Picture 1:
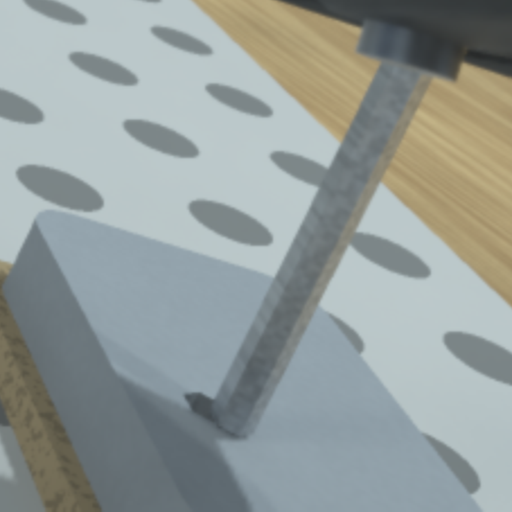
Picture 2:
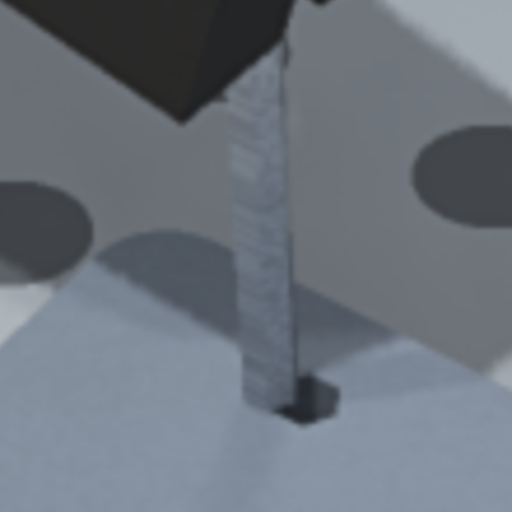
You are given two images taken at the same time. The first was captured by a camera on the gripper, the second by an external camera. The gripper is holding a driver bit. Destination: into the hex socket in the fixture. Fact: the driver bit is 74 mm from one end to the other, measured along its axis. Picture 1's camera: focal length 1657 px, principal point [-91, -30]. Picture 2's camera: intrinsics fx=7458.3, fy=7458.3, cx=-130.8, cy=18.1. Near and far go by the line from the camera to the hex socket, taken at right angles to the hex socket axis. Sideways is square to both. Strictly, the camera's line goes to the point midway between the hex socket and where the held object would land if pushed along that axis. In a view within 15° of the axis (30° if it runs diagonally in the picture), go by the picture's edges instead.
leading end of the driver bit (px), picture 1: [229, 424]
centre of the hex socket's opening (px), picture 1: [209, 408]
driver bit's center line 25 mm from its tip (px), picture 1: [380, 122]
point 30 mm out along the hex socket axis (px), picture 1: [400, 49]
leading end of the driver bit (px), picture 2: [271, 393]
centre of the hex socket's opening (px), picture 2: [306, 400]
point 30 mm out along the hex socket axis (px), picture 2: [279, 21]
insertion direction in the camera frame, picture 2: [0.09, 0.73, 0.68]
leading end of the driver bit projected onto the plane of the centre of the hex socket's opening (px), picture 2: [271, 395]
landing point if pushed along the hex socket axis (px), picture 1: [228, 426]

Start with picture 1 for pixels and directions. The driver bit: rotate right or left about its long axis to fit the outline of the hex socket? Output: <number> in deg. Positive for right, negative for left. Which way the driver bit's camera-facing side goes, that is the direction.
1

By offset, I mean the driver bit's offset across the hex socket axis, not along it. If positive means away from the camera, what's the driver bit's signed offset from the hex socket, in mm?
-1 mm

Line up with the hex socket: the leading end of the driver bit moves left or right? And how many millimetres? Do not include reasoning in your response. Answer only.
left, 2 mm

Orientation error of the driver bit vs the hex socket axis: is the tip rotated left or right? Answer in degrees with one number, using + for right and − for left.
1

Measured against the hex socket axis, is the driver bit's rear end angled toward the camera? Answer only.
yes
